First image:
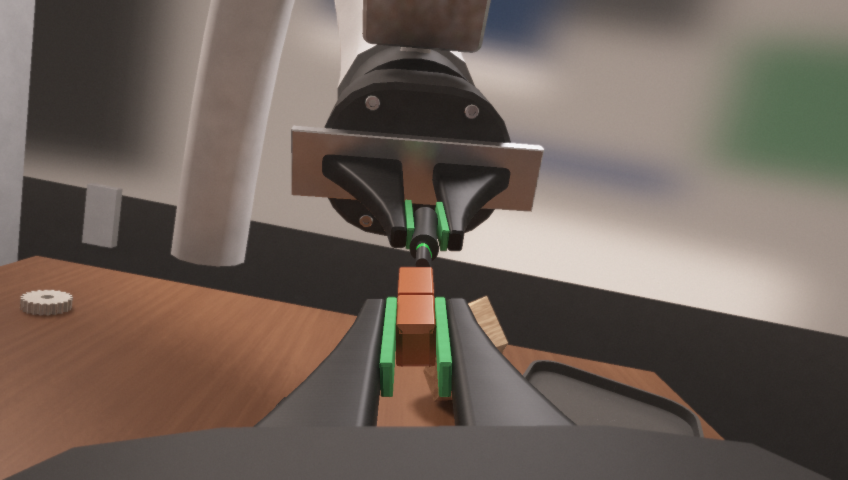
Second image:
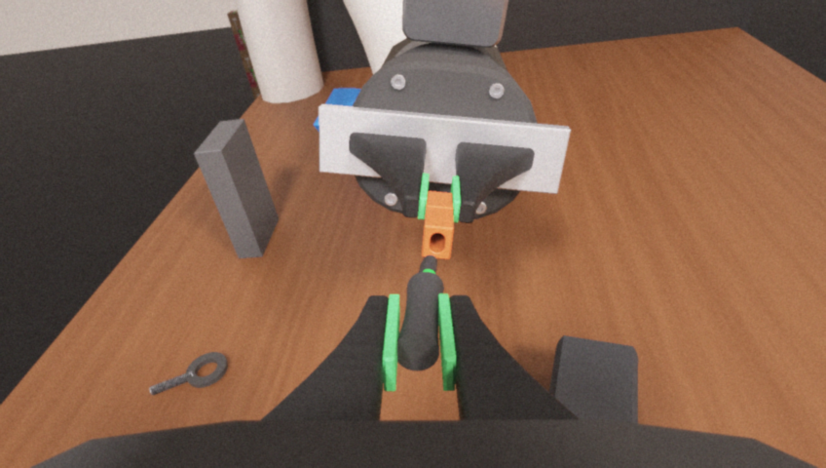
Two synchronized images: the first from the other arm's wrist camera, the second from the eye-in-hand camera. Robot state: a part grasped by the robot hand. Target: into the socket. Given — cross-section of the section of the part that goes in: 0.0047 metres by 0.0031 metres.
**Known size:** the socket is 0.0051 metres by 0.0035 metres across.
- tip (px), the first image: (423, 267)
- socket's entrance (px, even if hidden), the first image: (415, 284)
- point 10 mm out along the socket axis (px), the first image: (415, 264)
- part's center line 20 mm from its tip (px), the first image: (424, 234)
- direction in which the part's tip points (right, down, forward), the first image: [-0.02, 0.38, -0.92]
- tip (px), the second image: (428, 263)
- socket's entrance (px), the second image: (437, 243)
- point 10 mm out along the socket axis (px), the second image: (436, 263)
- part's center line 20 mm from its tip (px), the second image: (421, 314)
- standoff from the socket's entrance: 9.5 mm
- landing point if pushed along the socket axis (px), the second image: (429, 244)
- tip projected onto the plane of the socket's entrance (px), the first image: (424, 286)
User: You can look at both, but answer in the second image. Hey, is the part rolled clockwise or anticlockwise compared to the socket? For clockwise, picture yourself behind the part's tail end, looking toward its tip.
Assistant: clockwise
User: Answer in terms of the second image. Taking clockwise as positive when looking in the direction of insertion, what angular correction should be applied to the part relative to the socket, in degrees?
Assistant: -22°
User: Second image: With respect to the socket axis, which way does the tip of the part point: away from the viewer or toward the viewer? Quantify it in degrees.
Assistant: away, 1°
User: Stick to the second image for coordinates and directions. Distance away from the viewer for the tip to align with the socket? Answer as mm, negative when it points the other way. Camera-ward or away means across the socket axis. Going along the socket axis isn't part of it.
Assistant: -0.3
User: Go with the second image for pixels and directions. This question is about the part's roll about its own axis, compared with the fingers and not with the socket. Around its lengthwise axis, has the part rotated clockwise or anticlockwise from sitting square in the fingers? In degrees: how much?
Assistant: clockwise, 27°
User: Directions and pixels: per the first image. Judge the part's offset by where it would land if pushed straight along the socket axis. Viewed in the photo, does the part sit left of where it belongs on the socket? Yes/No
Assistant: No
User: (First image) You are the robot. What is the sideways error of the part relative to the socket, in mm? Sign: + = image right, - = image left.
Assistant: +1.7 mm
